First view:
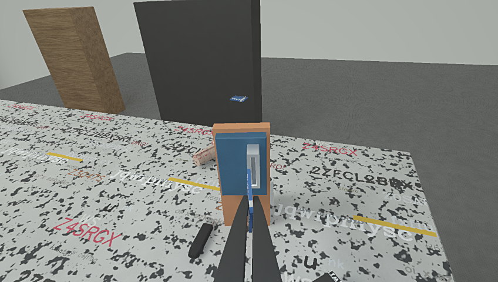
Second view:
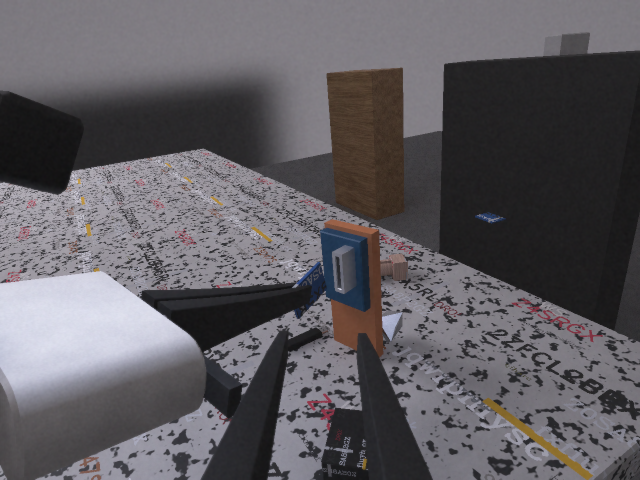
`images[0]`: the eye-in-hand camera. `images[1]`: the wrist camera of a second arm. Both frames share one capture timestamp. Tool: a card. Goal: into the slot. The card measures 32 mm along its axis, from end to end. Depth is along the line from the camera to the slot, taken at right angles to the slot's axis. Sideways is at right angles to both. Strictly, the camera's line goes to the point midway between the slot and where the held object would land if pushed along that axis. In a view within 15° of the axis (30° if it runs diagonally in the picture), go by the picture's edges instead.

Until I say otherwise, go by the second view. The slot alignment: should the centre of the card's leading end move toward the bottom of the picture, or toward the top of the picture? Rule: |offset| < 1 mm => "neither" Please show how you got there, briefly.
Leading end at [322, 275], slot at [338, 273]
Gap along the axis ≈ 12.2 mm
Pushed straight in, it lands at [334, 268]
Its miss has a component of 5.9 px toward the top of the picture
Scale that way ≈ 1.43 px/mm
Offset = 5.9 / 1.43 = 4.1 mm
So: down
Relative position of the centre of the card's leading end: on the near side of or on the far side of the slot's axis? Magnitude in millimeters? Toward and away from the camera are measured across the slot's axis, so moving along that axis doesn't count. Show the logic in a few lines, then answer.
The second view: leading end at [322, 275], slot at [338, 273]
The first view: leading end at [248, 179], slot at [253, 172]
Let g be the gap along the axis, d the offset away from the second view's camera, and s the offset downward in the second view
s ≈ -4.1 mm
In the second view it looks 9.8 mm out along the axis: 0.75 g + 0.66 d + 0.01 s = 9.8
In the first view it looks -3.4 mm across the axis (right is positive): -0.77 d + 0.64 s = -3.4
Solving: g = 12.2 mm, d = 1.0 mm
So: 1.0 mm to the far side
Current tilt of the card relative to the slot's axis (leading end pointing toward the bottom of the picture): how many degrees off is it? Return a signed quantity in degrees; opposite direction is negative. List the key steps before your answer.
Leading end at [322, 275]
10 mm back along its center line: [314, 284]
If it were straight, that would be at [312, 281]
The difference has a component of 3.5 px toward the bottom of the picture
At about 1.5 px/mm, that's 3.5 / 1.5 = 2.3 mm
Its back end leans asin(2.3 / 10) = 13° that way, so its leading end points toward the top of the picture
So: -13
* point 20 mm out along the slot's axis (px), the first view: [253, 190]
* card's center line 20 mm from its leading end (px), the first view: [249, 205]
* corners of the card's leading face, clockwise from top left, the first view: [247, 168], [250, 168], [249, 190], [246, 190]
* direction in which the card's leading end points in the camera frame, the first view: [-0.05, -0.70, 0.71]
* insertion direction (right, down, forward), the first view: [0.03, -0.51, 0.86]
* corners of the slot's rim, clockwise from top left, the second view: [335, 256], [338, 257], [341, 289], [337, 288]
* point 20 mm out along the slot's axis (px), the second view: [318, 284]
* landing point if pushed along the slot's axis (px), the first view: [249, 169]
